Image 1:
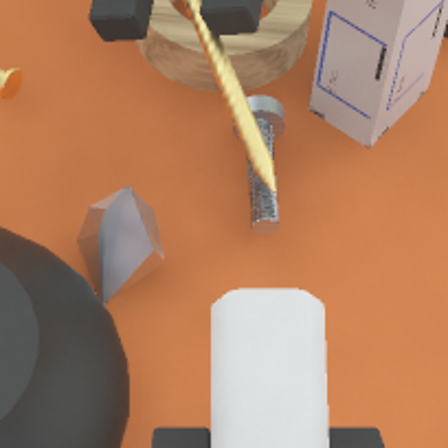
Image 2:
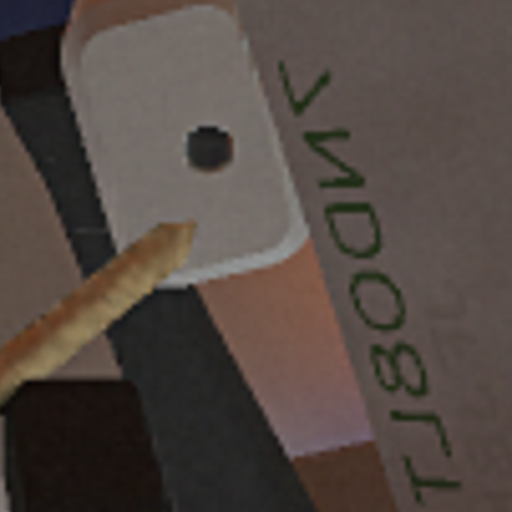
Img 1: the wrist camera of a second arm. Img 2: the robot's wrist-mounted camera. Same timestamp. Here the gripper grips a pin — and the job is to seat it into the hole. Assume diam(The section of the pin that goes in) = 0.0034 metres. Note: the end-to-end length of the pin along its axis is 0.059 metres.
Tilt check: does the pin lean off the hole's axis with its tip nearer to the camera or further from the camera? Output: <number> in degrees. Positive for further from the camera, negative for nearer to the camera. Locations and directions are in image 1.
-5
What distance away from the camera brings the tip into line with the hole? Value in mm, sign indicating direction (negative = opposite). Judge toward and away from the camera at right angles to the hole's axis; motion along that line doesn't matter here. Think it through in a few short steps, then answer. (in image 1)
Image 1: tip at (274, 191), hole at (275, 316)
Image 2: tip at (194, 224), hole at (207, 148)
Let g be the gap along the axis, d the offset away from image 1's camera, and s the offset to the right in image 1
s ≈ 0.2 mm
In image 1 it looks 19.4 mm out along the axis: 0.91 g - 0.41 d = 19.4
In image 2 it looks 5.6 mm out along the axis: 0.31 g - 0.9 d - 0.32 s = 5.6
Solving: g = 21.9 mm, d = 1.2 mm
Answer: -1.2
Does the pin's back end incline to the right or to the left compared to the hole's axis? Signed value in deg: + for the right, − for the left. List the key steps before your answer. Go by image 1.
Tip at (274, 191)
30 mm back along its center line: (214, 50)
If it were straight, that would be at (271, 31)
The difference has a component of 57.0 px to the left
At about 6.06 px/mm, that's 57.0 / 6.06 = 9.4 mm
Its back end leans asin(9.4 / 30) = 18° that way, so its tip points to the right
Answer: -18
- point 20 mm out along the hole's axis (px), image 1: (273, 198)
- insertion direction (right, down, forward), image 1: [0.00, 0.93, -0.36]
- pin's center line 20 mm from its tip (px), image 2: (83, 313)
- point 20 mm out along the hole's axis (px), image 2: (196, 232)
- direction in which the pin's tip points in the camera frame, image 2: [0.50, -0.33, 0.80]
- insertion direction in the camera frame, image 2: [0.19, -0.37, 0.91]
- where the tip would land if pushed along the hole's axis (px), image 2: (206, 133)
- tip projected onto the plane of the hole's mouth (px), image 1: (276, 320)
